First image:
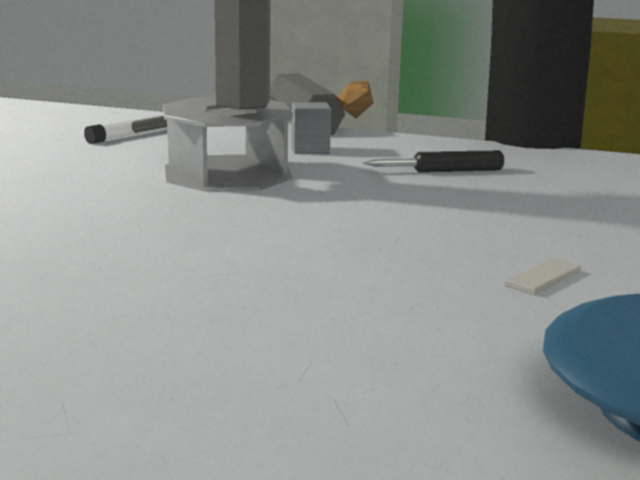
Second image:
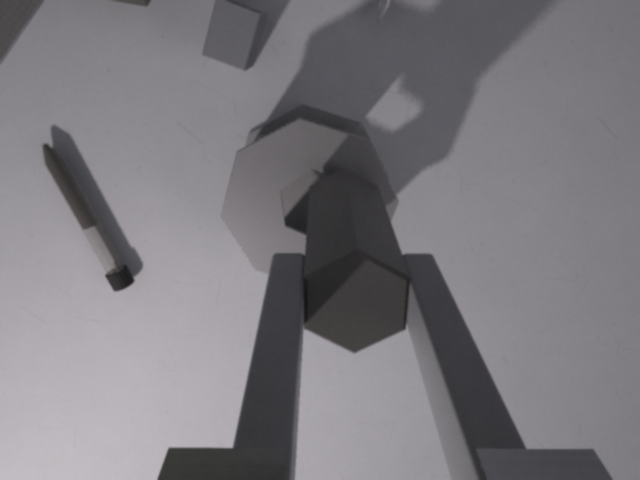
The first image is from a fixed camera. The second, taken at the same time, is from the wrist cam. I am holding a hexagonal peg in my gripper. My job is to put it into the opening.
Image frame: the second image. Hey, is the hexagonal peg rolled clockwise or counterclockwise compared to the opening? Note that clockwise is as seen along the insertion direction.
clockwise
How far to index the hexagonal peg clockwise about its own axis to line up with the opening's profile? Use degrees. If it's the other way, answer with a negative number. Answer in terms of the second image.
-5
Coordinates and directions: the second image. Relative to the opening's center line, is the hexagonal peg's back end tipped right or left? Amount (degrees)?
0 degrees
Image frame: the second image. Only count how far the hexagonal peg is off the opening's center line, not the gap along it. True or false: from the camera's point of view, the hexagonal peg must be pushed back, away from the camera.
True
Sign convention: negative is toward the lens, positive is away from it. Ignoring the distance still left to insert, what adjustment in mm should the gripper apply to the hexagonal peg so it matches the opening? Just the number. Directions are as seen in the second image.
2.0
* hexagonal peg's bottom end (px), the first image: (243, 104)
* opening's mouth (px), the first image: (231, 109)
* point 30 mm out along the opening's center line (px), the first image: (230, 62)
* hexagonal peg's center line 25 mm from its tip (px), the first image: (243, 64)
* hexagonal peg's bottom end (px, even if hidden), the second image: (343, 204)
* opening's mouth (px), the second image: (315, 205)
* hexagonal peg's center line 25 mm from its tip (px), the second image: (345, 223)
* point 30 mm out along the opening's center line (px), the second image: (315, 228)
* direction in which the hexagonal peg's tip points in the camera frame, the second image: [0.00, -0.40, 0.92]
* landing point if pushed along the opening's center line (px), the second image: (343, 200)
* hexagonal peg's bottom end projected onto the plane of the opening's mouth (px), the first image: (243, 113)
